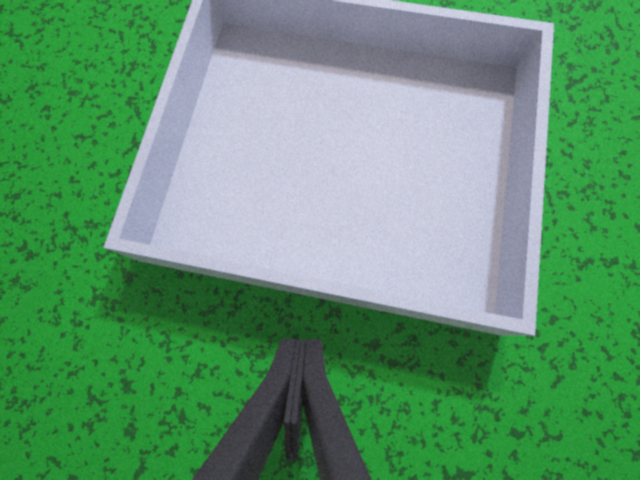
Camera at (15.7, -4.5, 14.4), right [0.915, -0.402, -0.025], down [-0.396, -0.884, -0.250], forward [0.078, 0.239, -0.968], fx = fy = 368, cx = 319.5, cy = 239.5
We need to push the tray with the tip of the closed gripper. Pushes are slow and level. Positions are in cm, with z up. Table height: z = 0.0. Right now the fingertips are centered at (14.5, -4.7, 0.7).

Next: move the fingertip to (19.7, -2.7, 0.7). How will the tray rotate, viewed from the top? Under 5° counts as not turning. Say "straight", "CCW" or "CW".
CCW

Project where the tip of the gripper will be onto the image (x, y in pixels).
(407, 248)

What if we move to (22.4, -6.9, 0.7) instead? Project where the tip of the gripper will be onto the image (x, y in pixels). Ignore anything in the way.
(529, 321)

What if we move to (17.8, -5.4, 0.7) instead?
(394, 336)
